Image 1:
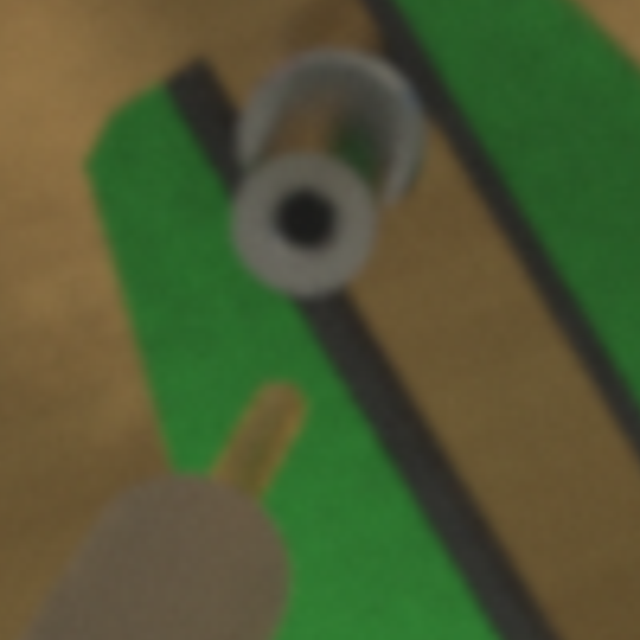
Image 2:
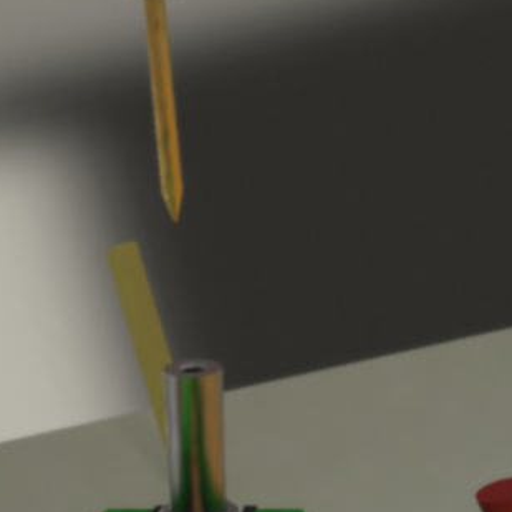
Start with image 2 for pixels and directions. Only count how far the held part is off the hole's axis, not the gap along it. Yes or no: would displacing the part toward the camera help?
No
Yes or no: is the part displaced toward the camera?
Yes
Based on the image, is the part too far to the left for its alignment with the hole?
Yes
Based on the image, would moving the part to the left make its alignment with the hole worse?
Yes
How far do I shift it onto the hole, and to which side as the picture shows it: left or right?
1.4 mm to the right
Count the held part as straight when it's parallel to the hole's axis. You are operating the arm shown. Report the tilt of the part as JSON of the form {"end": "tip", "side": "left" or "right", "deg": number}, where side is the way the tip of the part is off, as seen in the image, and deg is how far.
{"end": "tip", "side": "right", "deg": 3}
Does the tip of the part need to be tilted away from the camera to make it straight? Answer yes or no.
yes
